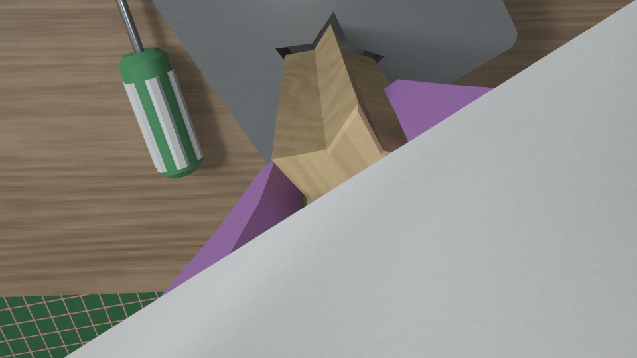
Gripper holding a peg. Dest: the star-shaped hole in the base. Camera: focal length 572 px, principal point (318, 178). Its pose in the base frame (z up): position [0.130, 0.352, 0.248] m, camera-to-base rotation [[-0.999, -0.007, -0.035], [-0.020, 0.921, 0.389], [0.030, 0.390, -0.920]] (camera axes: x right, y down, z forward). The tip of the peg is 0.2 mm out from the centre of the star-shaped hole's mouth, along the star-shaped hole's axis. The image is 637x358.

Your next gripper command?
Turn the peg 2 degrees clockwise, as seen from its tail end. Then guide it straight in.
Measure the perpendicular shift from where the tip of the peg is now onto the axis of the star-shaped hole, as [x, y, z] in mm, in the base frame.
[-0.1, 0.0, 0.0]
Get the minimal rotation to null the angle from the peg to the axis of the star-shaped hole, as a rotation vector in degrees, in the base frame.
[0, 0, 0]
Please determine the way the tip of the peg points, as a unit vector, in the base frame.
[0.00, 0.00, -1.00]
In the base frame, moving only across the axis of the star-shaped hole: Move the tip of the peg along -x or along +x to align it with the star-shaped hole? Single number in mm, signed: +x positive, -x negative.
-0.1
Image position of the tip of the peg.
(328, 70)
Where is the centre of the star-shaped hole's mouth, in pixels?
(328, 70)
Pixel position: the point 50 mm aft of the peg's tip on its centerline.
(336, 107)
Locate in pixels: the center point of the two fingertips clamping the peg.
(346, 149)
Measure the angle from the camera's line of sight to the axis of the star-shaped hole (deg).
12 degrees
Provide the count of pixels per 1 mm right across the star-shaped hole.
2.7
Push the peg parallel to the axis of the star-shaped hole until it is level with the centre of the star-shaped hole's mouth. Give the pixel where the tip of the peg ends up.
(328, 70)
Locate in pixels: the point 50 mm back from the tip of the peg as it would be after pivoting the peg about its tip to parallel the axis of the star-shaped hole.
(336, 107)
